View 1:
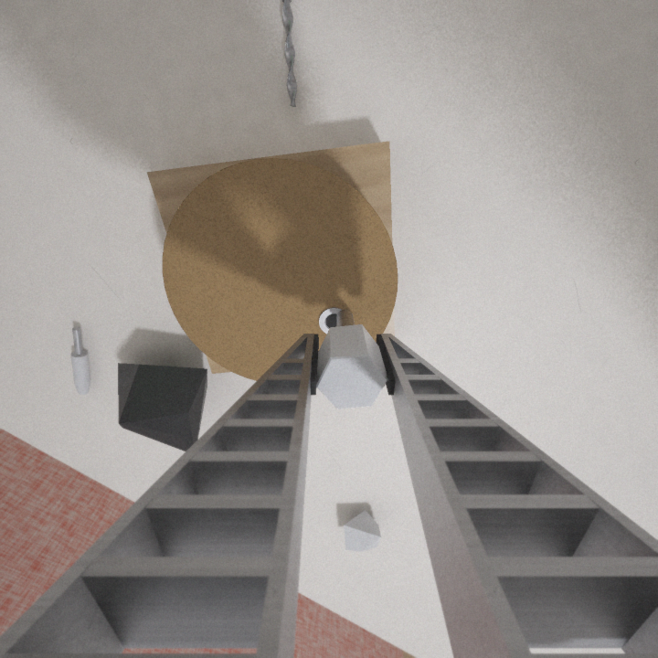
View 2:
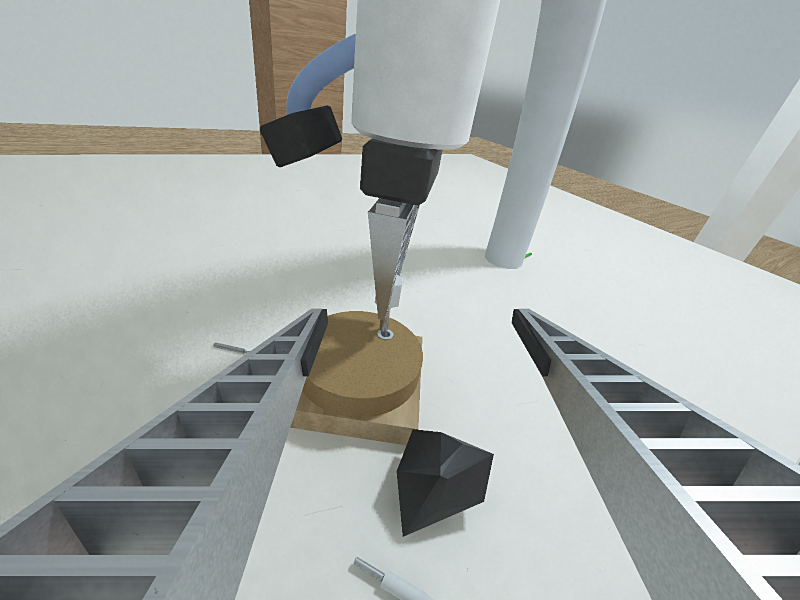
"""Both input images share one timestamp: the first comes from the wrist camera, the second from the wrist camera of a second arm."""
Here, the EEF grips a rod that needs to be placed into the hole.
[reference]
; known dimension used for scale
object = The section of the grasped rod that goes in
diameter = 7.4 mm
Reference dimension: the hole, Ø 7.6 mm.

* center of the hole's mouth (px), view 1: (334, 322)
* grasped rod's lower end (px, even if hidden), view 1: (344, 316)
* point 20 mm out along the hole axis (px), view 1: (334, 343)
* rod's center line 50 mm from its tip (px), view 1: (351, 382)
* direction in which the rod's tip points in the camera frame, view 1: [0.00, -0.44, 0.90]
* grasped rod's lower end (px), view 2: (383, 329)
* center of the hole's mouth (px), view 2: (385, 333)
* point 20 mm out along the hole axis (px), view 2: (388, 314)
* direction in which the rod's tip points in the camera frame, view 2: [-0.13, 0.82, 0.56]
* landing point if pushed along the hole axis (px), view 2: (383, 329)
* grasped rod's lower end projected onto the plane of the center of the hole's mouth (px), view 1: (344, 316)

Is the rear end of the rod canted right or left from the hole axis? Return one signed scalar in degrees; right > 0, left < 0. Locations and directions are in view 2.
0

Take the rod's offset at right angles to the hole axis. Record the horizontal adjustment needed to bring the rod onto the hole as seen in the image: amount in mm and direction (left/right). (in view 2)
2.2 mm right

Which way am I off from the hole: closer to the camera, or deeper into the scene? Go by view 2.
Deeper into the scene.

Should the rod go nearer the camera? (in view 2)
Yes

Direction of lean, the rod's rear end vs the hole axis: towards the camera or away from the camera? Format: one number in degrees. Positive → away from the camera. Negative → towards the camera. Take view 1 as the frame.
0

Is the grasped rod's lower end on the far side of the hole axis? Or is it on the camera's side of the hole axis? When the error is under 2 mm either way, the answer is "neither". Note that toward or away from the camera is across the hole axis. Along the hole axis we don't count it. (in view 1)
camera's side

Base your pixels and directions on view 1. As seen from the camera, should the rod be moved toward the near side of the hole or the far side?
far
